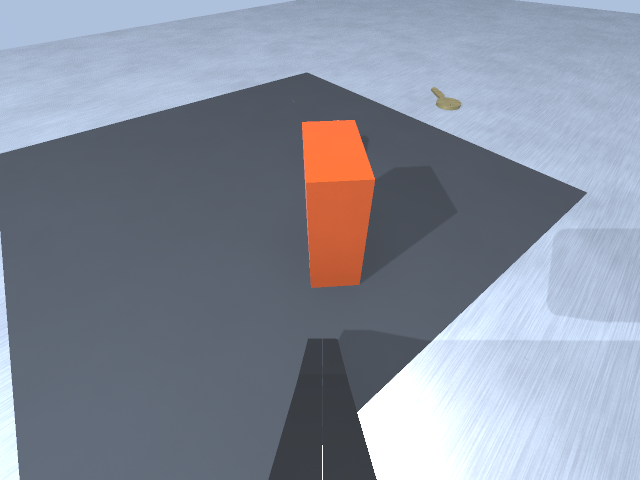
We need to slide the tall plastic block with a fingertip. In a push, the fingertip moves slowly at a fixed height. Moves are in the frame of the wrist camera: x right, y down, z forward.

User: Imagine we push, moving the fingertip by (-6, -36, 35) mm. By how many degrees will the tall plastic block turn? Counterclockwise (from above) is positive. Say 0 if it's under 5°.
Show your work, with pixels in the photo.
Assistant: The push goes from (322, 357) to (311, 267).
In the photo, it goes mostly up.
The center of mass is at (331, 207). Projected to the push's height, it's at (331, 239).
The push's line passes left of the center of mass.
Pushing up, left of the center of mass, turns it clockwise.
Answer: -8

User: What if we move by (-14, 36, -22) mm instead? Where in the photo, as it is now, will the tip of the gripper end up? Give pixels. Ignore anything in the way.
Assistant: (284, 477)
